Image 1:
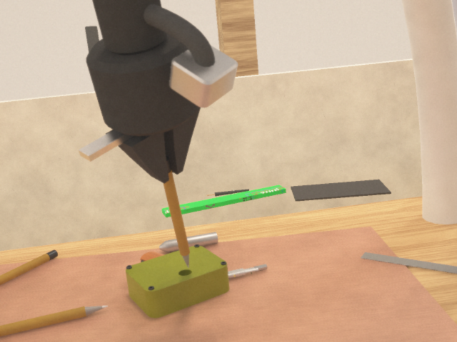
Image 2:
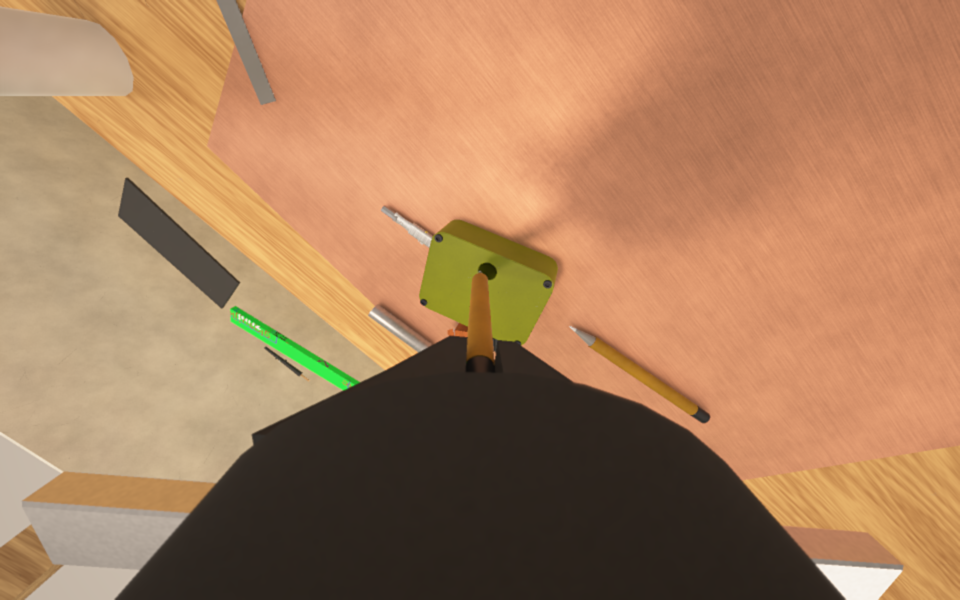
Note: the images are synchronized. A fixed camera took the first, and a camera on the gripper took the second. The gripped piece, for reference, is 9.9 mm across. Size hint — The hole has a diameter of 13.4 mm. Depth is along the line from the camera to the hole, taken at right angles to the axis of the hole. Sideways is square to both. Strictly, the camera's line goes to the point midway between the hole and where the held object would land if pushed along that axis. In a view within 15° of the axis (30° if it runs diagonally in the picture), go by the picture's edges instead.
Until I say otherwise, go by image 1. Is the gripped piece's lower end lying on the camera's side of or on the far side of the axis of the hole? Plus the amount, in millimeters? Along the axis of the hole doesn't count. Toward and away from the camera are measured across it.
far side, 1.9 mm
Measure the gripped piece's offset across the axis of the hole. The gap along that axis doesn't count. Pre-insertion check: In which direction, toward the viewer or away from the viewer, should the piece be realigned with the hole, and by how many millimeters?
Toward the viewer, 1.9 mm
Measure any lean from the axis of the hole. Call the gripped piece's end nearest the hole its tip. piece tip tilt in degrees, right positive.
5
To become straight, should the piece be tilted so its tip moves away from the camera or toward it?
It should be tilted so its tip moves toward the camera.
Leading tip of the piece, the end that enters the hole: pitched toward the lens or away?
Away
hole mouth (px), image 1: x=185, y=272
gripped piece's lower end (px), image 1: x=188, y=267
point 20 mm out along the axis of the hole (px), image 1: x=182, y=253
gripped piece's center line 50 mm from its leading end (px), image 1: x=179, y=230
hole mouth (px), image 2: x=487, y=271
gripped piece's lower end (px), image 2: x=479, y=271
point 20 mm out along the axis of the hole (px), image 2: x=478, y=285
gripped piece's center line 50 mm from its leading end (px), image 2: x=479, y=296
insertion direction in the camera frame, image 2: [0.29, -0.51, 0.81]
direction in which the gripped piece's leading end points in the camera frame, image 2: [0.00, -0.34, 0.94]
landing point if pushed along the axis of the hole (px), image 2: x=481, y=269
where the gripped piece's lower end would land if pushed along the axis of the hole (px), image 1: x=188, y=270
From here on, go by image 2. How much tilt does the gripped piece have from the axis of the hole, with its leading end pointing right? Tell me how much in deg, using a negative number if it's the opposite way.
-9
